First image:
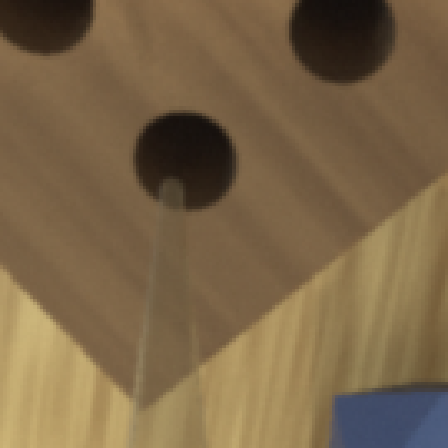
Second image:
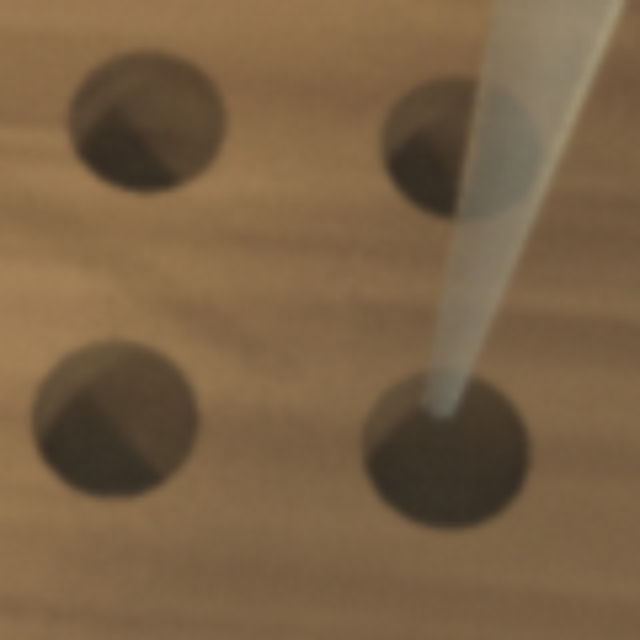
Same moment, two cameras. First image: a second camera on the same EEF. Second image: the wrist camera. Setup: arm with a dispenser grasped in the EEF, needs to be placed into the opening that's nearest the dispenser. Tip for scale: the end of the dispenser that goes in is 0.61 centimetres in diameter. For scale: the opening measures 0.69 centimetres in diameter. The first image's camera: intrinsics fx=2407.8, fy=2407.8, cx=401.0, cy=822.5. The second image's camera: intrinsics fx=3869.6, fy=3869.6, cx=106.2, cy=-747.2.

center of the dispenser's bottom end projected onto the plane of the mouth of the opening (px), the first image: (177, 159)
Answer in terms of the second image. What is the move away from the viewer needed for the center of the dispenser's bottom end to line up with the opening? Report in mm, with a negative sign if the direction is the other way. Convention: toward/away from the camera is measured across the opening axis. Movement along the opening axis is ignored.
0.3
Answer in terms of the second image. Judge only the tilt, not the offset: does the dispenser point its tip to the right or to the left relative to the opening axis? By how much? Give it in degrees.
left, 5°
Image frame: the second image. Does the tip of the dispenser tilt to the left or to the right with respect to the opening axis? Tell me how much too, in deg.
left, 5°
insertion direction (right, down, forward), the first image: [0.00, -0.59, 0.81]
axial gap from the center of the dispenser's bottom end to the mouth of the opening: 4.9 mm
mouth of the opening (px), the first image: (185, 161)
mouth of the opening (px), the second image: (446, 448)
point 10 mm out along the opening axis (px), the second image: (457, 339)
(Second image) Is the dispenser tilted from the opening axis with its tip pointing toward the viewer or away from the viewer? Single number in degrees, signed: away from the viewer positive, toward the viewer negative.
-1
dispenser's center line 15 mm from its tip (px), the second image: (491, 224)
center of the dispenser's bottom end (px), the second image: (439, 402)
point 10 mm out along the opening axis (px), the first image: (173, 220)
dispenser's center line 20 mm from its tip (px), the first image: (169, 335)
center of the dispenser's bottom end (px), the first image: (171, 186)
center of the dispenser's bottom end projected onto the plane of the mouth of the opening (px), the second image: (434, 454)
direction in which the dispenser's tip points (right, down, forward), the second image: [-0.06, 0.66, 0.75]
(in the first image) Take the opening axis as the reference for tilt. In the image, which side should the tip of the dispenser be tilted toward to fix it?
Right
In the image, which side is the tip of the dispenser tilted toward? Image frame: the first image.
Left
